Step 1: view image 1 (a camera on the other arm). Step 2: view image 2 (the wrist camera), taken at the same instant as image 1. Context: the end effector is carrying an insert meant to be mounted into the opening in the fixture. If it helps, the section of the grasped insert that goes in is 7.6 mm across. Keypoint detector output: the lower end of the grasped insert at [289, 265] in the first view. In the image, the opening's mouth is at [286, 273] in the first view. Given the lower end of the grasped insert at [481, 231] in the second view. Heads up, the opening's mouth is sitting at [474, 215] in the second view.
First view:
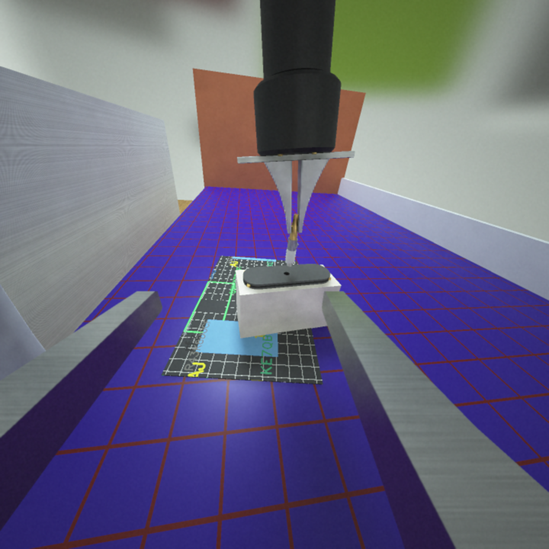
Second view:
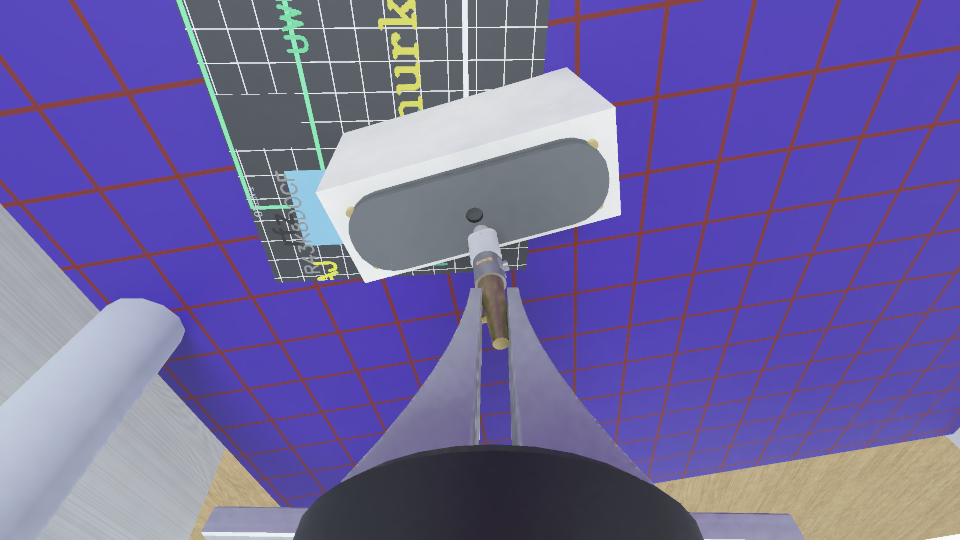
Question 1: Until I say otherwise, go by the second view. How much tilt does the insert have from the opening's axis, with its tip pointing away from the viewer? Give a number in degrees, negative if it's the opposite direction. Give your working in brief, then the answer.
If it were straight, the insert would be seen about 32° from end-on
It's seen about 32° from end-on
Its tail end leans 32 - 32 = 0°
Final answer: 0
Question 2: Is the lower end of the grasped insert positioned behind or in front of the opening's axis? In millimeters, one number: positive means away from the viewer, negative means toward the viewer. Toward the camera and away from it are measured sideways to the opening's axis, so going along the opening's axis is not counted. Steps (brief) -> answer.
The second view: tip at [481, 231], opening at [474, 215]
The first view: tip at [289, 265], opening at [286, 273]
Let g be the gap along the axis, d the offset away from the second view's camera, and s the offset to the right in the second view
s ≈ 1.8 mm
In the second view it looks 7.9 mm out along the axis: 0.5 g + 0.87 d - 0.01 s = 7.9
In the first view it looks 12.3 mm out along the axis: 0.84 g - 0.52 d + 0.16 s = 12.3
Solving: g = 14.7 mm, d = 0.7 mm
Final answer: 0.7
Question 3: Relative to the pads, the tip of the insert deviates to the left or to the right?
Left
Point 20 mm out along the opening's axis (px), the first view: [288, 261]
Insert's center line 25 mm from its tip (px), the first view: [291, 249]
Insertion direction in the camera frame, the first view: [-0.08, 0.85, 0.53]
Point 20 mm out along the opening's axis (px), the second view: [478, 236]
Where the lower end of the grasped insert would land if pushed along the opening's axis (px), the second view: [478, 215]
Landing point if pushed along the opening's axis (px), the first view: [288, 273]
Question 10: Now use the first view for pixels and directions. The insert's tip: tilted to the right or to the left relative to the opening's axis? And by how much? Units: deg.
0 degrees
